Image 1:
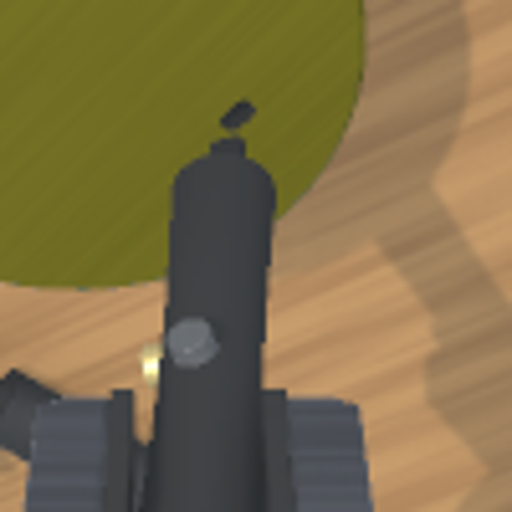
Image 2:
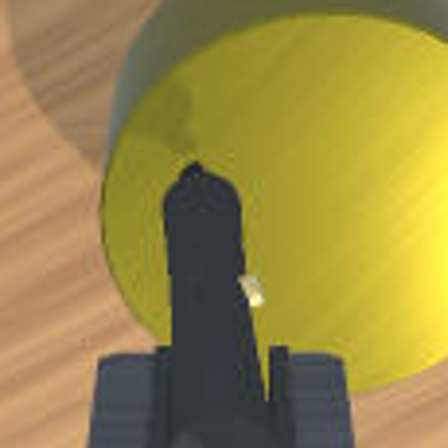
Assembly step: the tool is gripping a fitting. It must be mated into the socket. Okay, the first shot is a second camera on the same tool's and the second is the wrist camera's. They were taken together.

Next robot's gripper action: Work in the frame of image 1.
Tilt the fitting's tail end 3° nearer to the camera, pivoting on its tip. Twist it 32° anticlockwise, as seen from its tail end. Move the fitting 1 mm to the right and 1 mm nearer to the camera. Then guide it straight in.
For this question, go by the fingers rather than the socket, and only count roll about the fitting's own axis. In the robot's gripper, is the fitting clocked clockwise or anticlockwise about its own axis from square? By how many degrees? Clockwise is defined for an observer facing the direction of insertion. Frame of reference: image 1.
Unclear from this view: probably between 11° clockwise and 27° anticlockwise. A closer look or another angle would help.
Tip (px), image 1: (227, 145)
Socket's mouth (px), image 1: (237, 115)
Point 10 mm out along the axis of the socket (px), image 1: (237, 174)
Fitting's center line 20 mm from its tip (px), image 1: (217, 283)
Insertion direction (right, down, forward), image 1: [0.03, -0.47, 0.88]
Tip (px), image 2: (198, 178)
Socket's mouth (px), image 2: (191, 173)
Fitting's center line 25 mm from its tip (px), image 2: (208, 284)
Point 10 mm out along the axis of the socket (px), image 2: (191, 214)
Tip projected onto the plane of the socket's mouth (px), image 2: (198, 165)
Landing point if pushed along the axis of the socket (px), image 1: (227, 125)
